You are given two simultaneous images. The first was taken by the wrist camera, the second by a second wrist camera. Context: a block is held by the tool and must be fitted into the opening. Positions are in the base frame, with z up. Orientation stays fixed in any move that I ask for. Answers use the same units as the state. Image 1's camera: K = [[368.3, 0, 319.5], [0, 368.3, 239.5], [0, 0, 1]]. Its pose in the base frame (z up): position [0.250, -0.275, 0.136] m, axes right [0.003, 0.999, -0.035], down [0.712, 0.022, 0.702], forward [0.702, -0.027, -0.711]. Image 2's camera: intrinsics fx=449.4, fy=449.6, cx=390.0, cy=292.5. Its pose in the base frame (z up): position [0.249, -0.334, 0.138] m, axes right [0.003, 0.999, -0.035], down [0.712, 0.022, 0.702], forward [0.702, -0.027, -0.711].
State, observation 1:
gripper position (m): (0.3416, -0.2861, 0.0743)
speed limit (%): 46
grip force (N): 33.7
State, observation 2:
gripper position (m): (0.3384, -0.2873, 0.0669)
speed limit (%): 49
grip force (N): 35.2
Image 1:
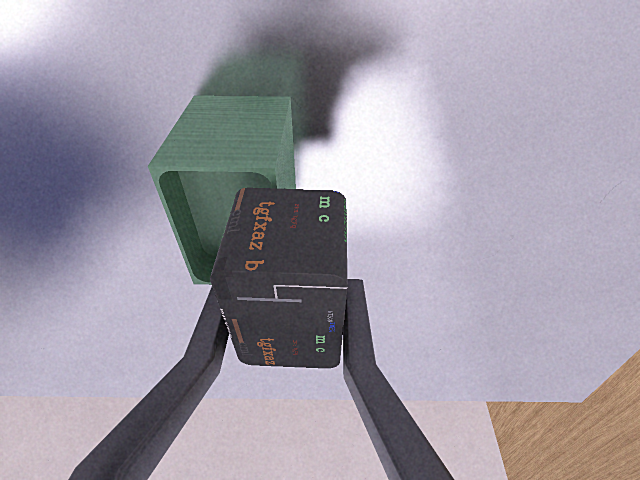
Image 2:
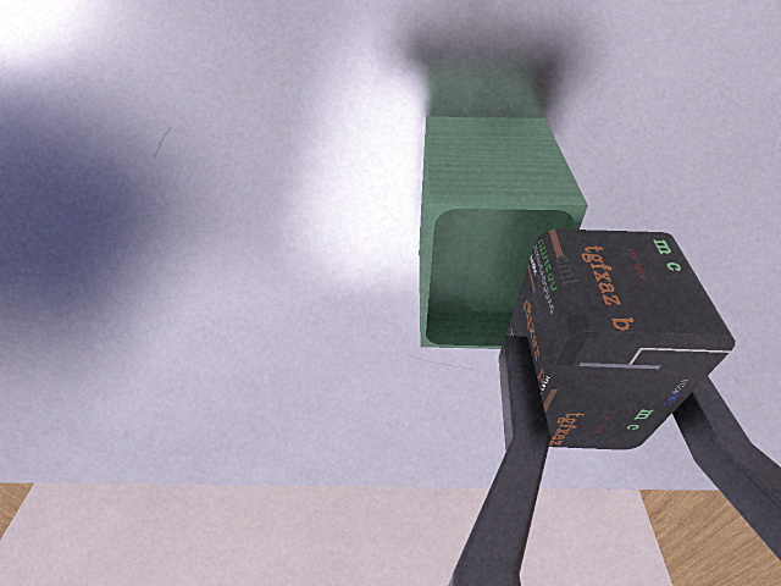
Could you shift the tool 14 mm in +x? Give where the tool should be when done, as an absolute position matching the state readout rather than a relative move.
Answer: (0.3524, -0.2873, 0.0669)
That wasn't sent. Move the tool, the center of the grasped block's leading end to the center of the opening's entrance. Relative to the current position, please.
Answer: (-0.0009, -0.0227, -0.0040)
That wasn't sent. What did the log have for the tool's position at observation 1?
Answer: (0.3416, -0.2861, 0.0743)
